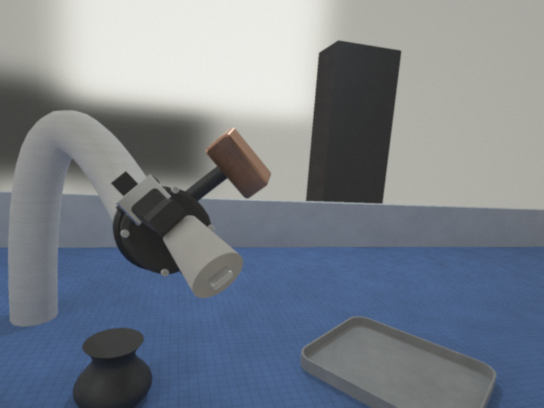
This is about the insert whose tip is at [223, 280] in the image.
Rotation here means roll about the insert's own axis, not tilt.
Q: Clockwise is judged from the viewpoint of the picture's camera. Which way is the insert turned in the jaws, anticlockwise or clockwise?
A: clockwise
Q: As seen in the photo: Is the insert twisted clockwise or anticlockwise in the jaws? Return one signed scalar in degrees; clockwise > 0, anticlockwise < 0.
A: 5.1
